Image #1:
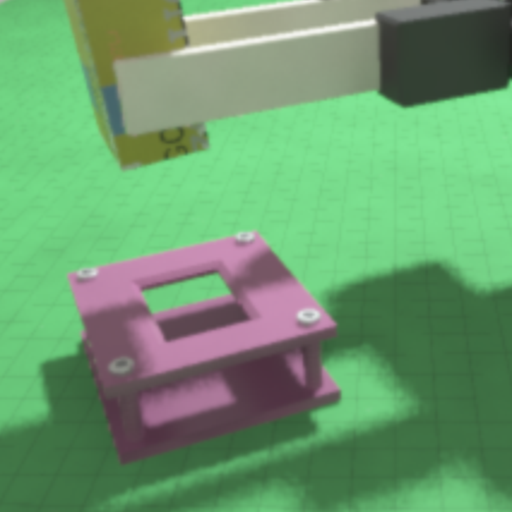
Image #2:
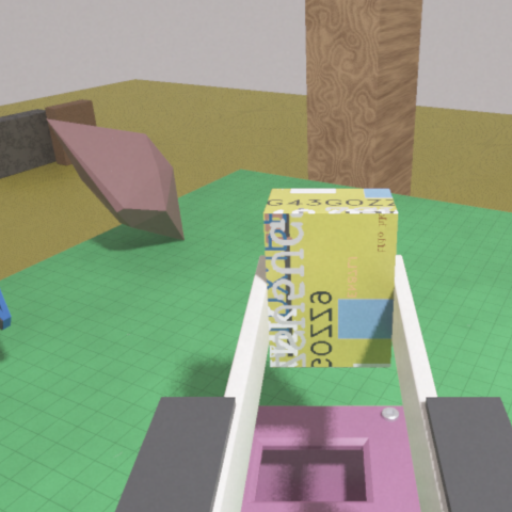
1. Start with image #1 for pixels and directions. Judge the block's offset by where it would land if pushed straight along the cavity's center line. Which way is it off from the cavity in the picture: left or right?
Left
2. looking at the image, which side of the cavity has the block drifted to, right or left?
left
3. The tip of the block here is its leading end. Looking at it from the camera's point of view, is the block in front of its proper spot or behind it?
behind
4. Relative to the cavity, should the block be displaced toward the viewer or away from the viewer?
Toward the viewer
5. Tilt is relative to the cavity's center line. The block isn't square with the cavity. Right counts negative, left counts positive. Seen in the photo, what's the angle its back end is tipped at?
4°
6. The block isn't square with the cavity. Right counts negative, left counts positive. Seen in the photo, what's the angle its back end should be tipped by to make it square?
-4°
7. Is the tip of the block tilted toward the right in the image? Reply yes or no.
yes
